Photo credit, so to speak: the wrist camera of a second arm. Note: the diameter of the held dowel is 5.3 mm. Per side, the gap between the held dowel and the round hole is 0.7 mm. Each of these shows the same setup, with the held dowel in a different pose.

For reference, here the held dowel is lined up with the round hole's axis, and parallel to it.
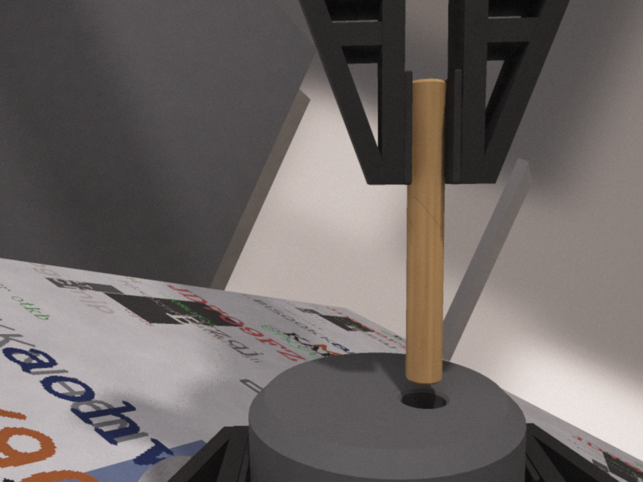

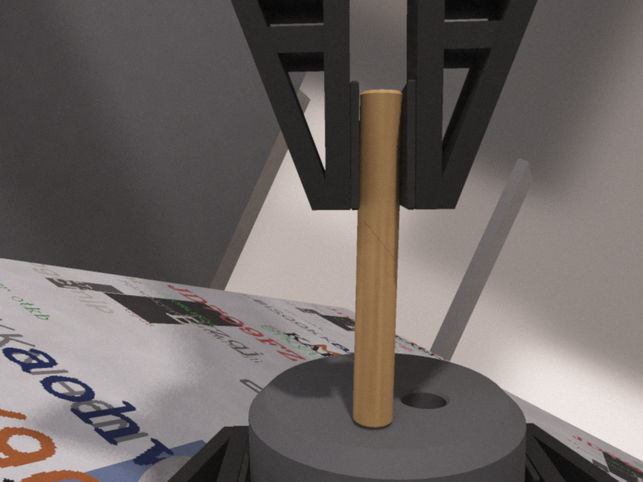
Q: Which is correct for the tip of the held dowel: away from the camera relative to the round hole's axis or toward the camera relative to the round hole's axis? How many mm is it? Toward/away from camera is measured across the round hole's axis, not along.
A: Toward, 8.8 mm

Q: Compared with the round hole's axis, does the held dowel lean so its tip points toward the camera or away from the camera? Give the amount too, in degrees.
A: Away, 2 deg

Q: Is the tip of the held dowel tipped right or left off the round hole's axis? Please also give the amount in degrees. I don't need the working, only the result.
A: Left, 2 deg

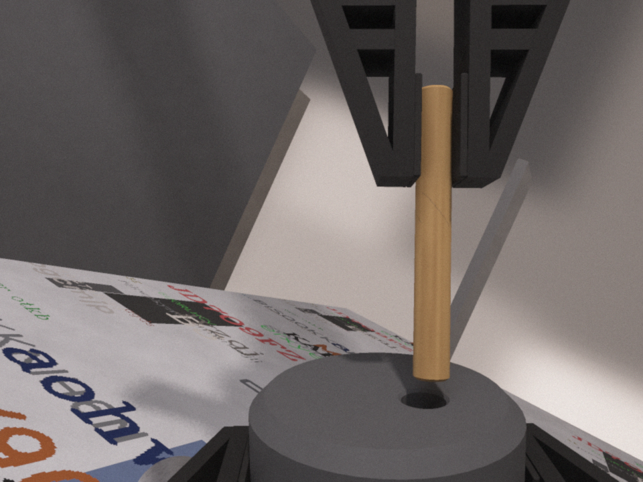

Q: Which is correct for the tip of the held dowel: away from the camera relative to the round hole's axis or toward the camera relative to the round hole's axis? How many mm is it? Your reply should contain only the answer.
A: Toward, 0.6 mm

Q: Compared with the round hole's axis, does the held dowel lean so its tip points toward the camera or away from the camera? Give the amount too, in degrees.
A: Toward, 9 deg

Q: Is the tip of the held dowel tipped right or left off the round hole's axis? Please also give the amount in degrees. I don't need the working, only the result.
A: 0 deg

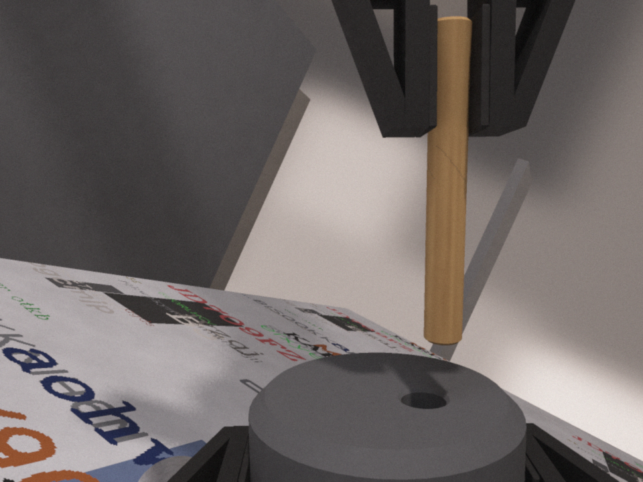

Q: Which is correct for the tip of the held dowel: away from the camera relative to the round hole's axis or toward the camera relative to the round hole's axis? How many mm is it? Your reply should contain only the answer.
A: Toward, 2.2 mm

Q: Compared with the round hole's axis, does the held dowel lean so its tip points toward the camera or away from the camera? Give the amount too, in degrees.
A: Away, 3 deg

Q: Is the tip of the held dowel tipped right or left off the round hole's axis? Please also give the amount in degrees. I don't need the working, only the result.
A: Left, 1 deg

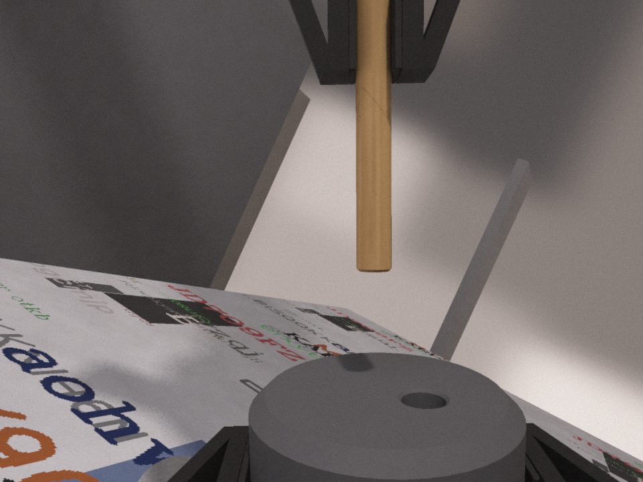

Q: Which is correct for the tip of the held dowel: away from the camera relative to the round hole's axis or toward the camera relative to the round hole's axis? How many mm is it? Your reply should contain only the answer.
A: Away, 2.5 mm

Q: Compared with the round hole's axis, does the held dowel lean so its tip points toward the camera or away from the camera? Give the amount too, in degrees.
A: Toward, 5 deg

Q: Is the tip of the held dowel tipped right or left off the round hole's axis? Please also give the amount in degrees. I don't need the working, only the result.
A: 0 deg

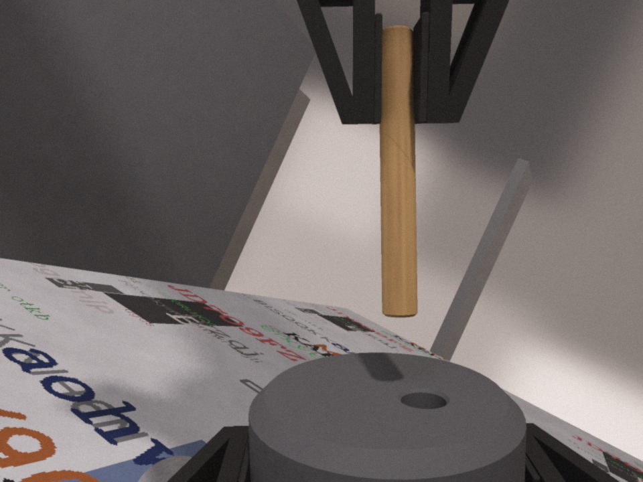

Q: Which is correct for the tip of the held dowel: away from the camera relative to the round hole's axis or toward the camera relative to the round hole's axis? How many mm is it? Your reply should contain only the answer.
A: Away, 2.0 mm

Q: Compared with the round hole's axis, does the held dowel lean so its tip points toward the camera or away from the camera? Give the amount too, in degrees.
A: Toward, 7 deg

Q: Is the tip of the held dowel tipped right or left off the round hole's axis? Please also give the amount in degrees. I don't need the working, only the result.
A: Right, 1 deg

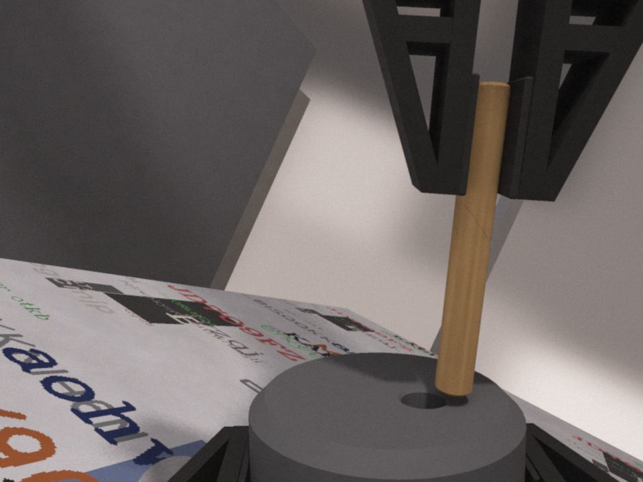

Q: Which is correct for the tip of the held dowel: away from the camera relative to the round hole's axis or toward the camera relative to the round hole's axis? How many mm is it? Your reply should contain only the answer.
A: Toward, 0.7 mm

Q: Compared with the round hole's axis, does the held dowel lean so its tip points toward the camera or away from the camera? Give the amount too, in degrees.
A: Away, 4 deg

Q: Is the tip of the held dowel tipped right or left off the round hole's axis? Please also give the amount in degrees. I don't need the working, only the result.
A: Left, 5 deg

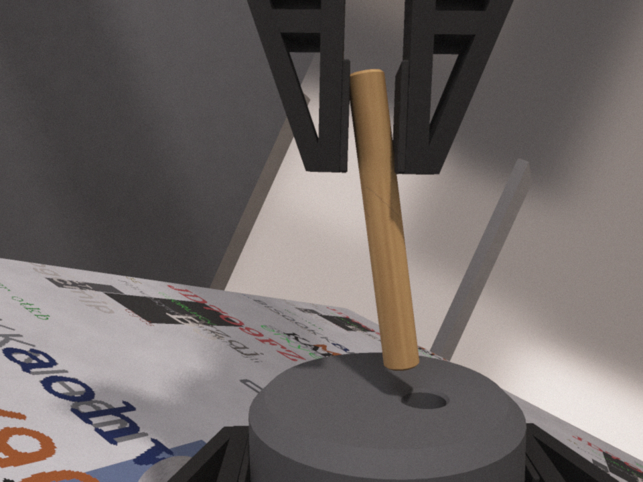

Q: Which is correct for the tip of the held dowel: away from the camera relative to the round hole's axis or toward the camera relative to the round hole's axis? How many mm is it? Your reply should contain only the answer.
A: Away, 0.5 mm

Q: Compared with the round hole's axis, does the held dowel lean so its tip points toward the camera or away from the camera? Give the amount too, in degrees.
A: Away, 1 deg

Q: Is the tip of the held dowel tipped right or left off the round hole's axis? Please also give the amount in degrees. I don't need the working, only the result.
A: Right, 7 deg
